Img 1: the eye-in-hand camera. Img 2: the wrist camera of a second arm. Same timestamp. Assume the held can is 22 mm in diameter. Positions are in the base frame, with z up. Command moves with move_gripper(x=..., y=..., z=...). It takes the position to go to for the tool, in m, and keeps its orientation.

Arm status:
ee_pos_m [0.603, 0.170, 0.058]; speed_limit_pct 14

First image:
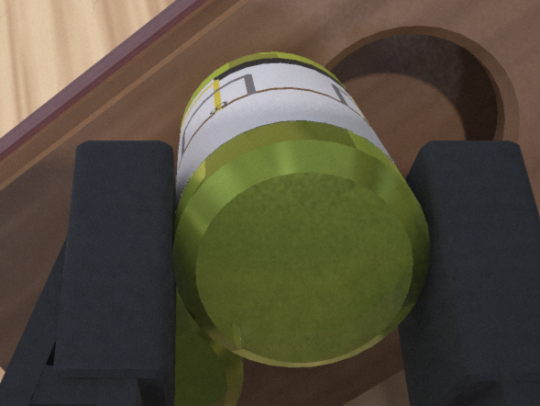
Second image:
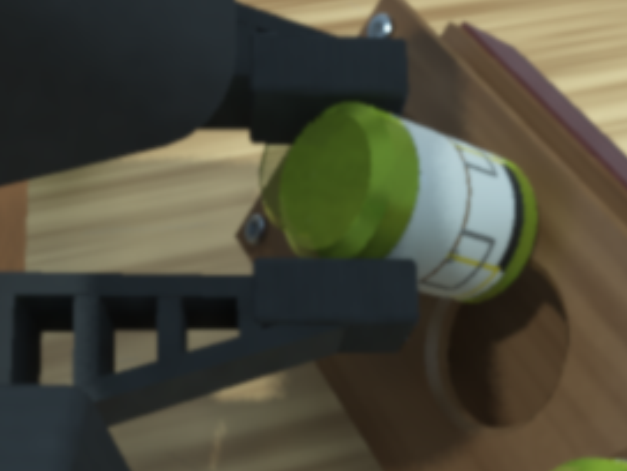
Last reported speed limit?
14%
